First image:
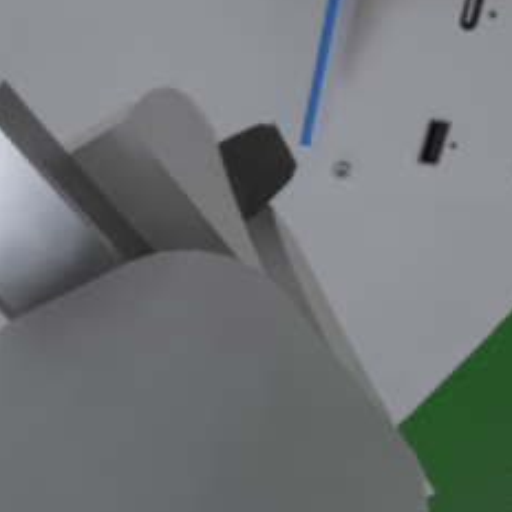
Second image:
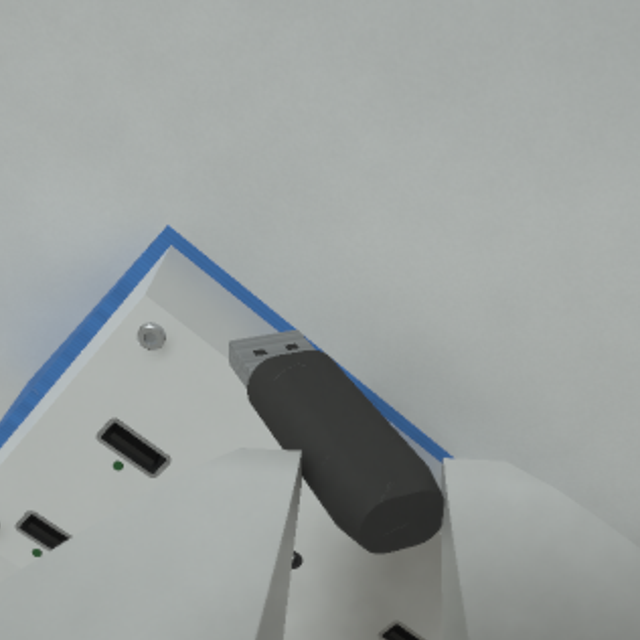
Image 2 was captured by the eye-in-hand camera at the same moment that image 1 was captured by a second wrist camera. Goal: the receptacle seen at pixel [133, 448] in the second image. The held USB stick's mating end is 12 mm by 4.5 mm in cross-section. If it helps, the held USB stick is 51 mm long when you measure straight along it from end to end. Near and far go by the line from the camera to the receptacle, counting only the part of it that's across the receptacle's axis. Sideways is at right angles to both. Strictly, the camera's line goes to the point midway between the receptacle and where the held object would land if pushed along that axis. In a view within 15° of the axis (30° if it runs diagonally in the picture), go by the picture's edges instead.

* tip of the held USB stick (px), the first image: (278, 148)
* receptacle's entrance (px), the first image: (433, 142)
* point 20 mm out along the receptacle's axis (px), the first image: (450, 187)
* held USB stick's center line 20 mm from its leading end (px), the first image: (258, 162)
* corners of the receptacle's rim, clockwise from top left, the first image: (431, 120), (449, 122), (436, 164), (418, 161)
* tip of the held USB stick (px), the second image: (263, 346)
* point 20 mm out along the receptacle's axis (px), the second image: (108, 509)
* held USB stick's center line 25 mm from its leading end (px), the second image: (323, 422)
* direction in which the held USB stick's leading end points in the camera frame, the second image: [-0.41, -0.52, 0.75]
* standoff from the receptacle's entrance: 14.5 mm
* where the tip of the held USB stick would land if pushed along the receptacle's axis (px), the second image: (273, 309)
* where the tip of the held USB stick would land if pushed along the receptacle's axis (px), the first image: (277, 117)

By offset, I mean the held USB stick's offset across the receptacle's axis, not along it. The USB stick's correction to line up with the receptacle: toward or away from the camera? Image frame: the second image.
Away

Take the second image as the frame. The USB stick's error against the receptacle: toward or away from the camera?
Toward

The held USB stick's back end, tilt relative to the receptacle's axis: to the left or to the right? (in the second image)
right

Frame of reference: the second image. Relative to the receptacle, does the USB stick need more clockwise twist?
Yes.

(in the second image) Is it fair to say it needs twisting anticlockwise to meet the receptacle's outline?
No
